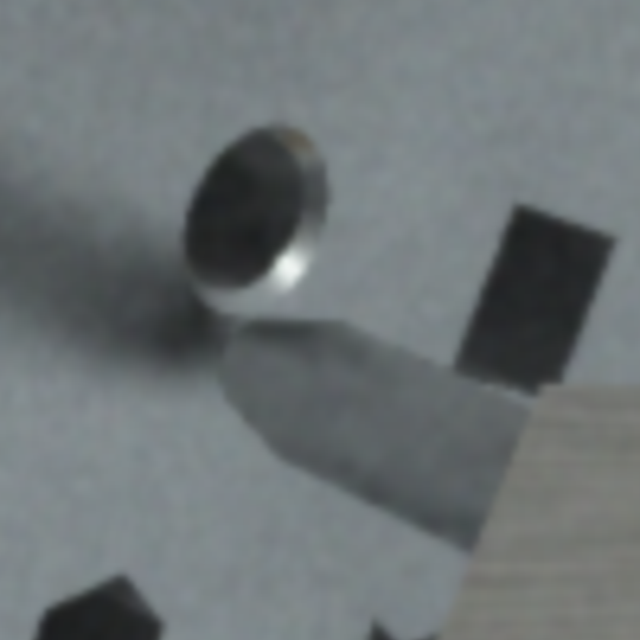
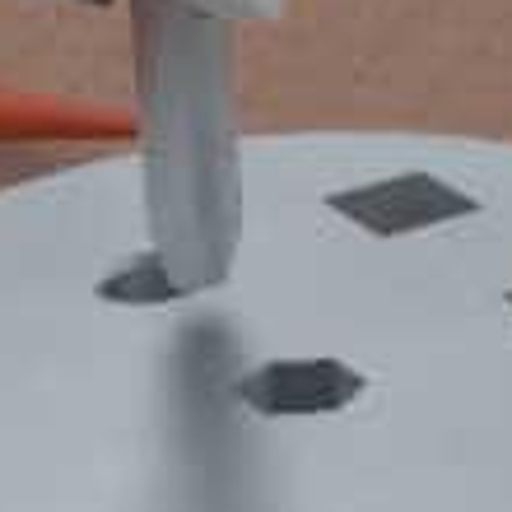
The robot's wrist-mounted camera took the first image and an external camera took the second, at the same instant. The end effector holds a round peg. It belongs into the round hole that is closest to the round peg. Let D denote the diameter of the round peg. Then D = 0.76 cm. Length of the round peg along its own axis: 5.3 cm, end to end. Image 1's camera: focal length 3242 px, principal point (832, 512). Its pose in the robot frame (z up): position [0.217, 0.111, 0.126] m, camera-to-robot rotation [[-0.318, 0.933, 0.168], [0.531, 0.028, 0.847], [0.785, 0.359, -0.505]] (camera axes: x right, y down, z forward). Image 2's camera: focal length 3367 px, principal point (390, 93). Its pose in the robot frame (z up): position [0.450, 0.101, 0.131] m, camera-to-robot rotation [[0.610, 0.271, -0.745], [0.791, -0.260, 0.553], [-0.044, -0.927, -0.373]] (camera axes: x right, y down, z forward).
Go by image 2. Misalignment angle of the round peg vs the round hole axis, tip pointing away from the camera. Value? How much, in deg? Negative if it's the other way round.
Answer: 0
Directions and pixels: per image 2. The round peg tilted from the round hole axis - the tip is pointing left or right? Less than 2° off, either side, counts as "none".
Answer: none
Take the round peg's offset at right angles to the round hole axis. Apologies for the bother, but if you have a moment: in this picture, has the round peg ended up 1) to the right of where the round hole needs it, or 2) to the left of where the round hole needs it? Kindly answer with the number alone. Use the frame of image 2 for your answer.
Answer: 1
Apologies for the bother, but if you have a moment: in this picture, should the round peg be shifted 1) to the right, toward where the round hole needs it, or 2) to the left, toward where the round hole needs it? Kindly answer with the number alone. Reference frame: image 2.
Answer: 2
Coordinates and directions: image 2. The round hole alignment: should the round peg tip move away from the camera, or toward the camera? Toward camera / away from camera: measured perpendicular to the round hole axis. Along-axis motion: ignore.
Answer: Away
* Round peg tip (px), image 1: (254, 362)
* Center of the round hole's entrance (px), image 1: (257, 220)
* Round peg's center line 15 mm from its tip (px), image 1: (473, 467)
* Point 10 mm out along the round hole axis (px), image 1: (401, 285)
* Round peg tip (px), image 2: (199, 277)
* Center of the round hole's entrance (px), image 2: (148, 277)
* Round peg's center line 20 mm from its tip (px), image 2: (182, 41)
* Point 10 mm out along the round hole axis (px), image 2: (140, 163)
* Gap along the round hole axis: 2.2 mm
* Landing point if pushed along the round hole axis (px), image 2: (200, 302)
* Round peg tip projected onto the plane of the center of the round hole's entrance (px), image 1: (224, 347)
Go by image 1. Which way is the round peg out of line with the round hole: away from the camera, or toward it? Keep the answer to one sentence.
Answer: It is out of line away from the camera.
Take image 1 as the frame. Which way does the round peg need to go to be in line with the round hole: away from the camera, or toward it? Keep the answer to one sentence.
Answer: It needs to go toward the camera.
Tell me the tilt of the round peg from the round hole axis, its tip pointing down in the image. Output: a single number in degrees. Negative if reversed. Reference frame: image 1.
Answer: 0
